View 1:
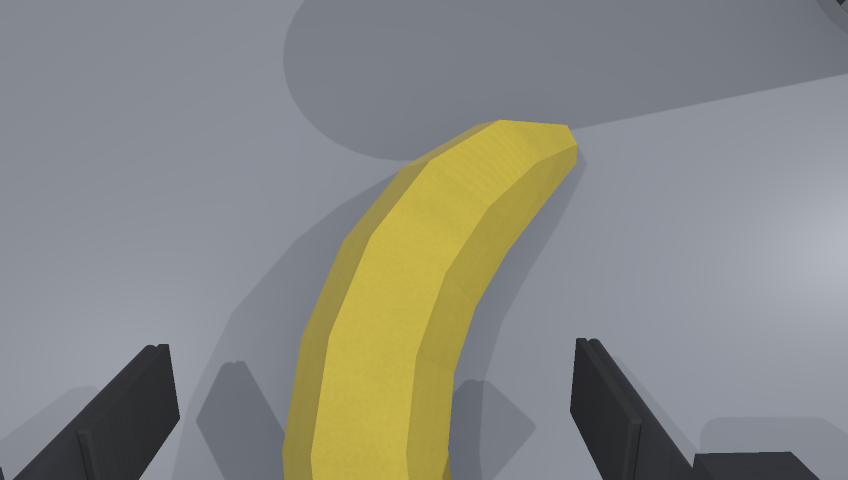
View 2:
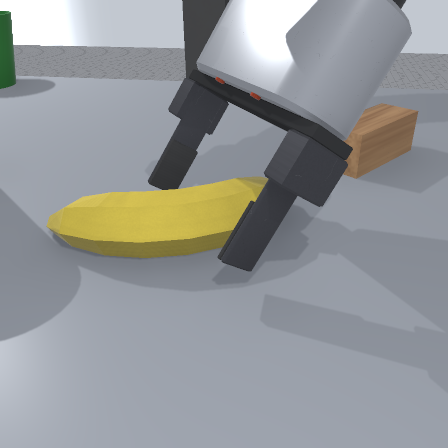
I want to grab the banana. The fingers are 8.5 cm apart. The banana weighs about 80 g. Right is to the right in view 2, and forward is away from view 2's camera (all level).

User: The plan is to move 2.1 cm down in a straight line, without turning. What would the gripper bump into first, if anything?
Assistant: The table
